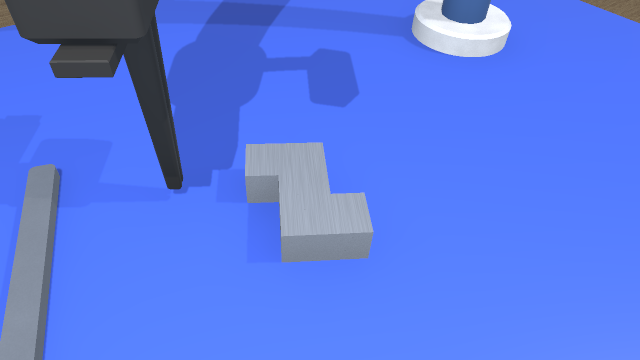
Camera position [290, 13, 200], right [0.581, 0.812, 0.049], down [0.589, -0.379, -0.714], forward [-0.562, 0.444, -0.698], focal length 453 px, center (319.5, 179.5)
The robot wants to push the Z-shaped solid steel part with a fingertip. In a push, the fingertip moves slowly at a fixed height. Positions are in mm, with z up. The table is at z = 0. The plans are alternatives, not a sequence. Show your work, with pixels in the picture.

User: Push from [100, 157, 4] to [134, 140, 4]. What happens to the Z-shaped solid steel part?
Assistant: Center of mass: [303, 198]
Path: [315, 140] to [324, 180]
Looking along the push, its line passes 16 mm left of the center of mass.
Pushing on the left turns it clockwise.
Answer: It slides, and turns clockwise by about 10° (seen from above).

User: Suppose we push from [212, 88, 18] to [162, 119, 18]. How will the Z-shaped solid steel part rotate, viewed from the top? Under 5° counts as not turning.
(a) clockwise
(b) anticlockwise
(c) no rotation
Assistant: Center of mass: [303, 198]
Path: [335, 303] to [324, 206]
Looking along the push, its line passes 11 mm right of the center of mass.
Pushing on the right turns it counterclockwise.
Answer: b

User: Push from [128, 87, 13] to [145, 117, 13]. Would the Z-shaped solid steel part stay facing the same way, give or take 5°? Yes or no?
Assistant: Center of mass: [303, 198]
Path: [242, 197] to [303, 195]
The line of the push goes through the center of mass.
That leaves almost no lever to turn it.
Answer: Yes

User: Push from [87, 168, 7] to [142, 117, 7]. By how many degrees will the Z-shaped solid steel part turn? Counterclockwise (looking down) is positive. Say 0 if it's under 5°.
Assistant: Center of mass: [303, 198]
Path: [317, 122] to [301, 199]
Looking along the push, its line passes 2 mm right of the center of mass.
That leaves almost no lever to turn it.
Answer: 0

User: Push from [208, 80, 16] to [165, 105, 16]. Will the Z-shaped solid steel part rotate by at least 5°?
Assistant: Center of mass: [303, 198]
Path: [315, 308] to [306, 224]
The line of the push goes through the center of mass.
That leaves almost no lever to turn it.
Answer: No
